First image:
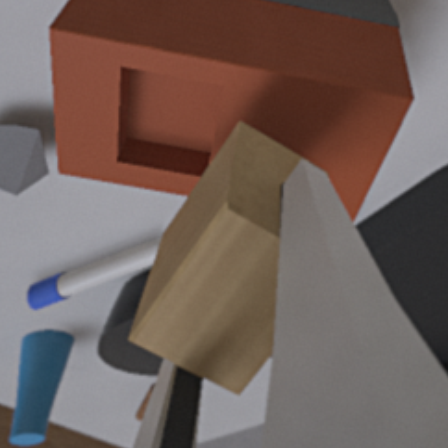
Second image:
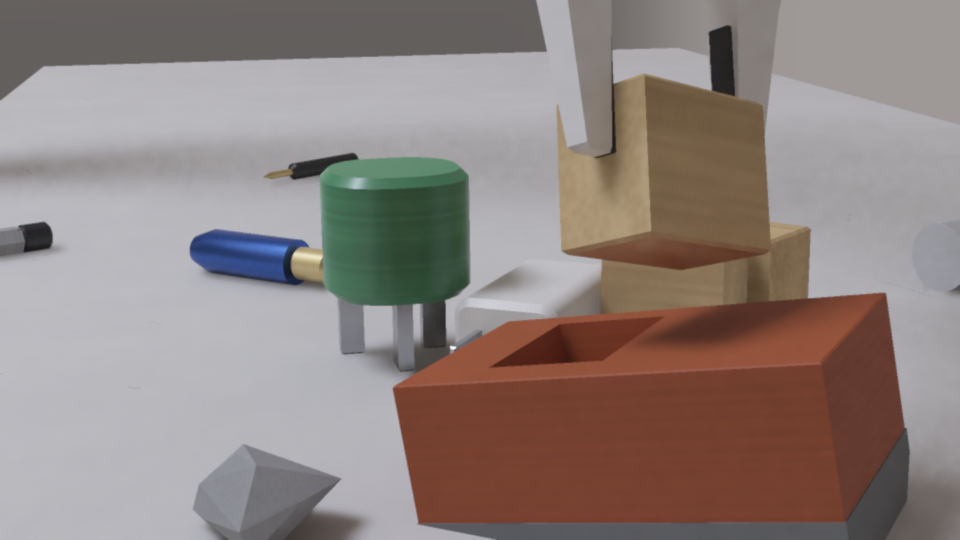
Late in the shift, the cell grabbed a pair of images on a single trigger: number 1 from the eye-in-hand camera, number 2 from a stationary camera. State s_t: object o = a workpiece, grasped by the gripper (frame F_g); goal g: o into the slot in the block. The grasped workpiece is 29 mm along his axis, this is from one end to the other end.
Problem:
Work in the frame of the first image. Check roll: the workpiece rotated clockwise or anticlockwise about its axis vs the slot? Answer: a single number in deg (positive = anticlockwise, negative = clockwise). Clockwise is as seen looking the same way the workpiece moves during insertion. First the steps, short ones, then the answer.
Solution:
Across its leading end, its midline runs from [204, 178] to [284, 223]
Matched to the slot, that would run from [198, 192] to [290, 209]
So it's rolled about 21° clockwise
Answer: -21

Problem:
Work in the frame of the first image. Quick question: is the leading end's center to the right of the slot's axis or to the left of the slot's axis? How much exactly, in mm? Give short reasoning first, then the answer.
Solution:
Leading end at [244, 200], slot at [166, 126]
Gap along the axis ≈ 15.5 mm
Pushed straight in, it lands at [251, 146]
Its miss has a component of 87.1 px to the right
Scale that way ≈ 4.12 px/mm
Offset = 87.1 / 4.12 = 21.1 mm
Answer: 21.1 mm right

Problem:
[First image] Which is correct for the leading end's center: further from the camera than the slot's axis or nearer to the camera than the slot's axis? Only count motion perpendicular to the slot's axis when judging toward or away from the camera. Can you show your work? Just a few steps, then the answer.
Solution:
The first image: leading end at [244, 200], slot at [166, 126]
The second image: leading end at [667, 254], slot at [579, 341]
Let g be the gap along the axis, d the offset away from the first image's camera, and s the offset to the right in the first image
s ≈ 21.1 mm
In the first image it looks 10.8 mm out along the axis: 0.76 g + 0.65 d - 0.07 s = 10.8
In the second image it looks 13.0 mm out along the axis: 0.98 g - 0.19 d - 0.09 s = 13.0
Solving: g = 15.4 mm, d = 0.9 mm
Answer: further

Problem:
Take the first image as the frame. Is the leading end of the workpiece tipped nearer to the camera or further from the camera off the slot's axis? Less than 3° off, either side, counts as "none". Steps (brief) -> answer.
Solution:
If it were straight, the workpiece would be seen about 55° from end-on
It's seen about 35° from end-on
Its rear end leans 55 - 35 = 20° nearer to the camera, so its leading end points further from the camera
Answer: further
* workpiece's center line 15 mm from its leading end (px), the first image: [239, 247]
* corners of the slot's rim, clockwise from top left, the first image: [120, 66], [224, 86], [206, 178], [116, 162]
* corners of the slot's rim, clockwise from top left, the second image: [488, 367], [559, 324], [665, 316], [602, 360]
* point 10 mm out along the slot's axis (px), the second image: [571, 290]
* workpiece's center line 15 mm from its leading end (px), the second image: [663, 175]
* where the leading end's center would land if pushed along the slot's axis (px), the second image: [680, 335]
